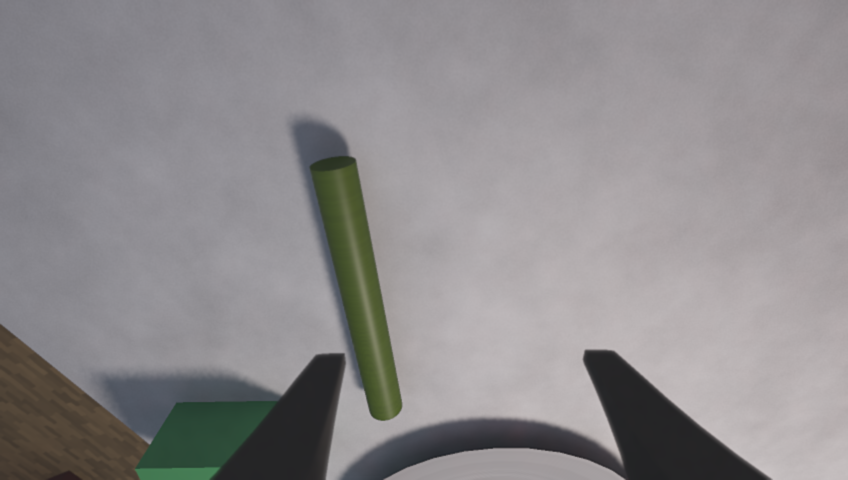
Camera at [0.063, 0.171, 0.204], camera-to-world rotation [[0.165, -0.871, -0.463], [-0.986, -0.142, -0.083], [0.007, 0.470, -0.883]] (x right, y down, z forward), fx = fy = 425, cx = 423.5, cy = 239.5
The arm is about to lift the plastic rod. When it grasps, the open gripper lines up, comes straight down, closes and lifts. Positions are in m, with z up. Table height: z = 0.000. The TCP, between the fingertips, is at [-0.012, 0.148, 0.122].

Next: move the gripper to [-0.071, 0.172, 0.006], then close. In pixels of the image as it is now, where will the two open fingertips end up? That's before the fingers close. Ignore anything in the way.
[325, 283] and [435, 281]

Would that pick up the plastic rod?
Yes
